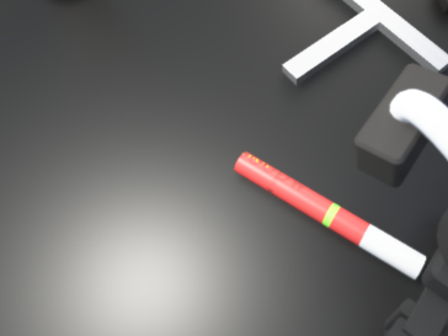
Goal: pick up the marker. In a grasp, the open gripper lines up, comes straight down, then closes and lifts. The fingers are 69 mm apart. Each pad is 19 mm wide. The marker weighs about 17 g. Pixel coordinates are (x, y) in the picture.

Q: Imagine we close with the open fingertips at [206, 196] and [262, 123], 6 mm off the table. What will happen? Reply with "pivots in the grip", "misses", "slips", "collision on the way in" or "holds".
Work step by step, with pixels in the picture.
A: Way in: clear.
The fingers overlap it by 10 mm from their tips.
Width at the pads: 15 mm
Once gripped, the pads press on it head-on.
Weight: about 17 g
Center of mass: [325, 212], 69 mm horizontally from the middle of where it's gripped
The pads can hold that.
Answer: holds
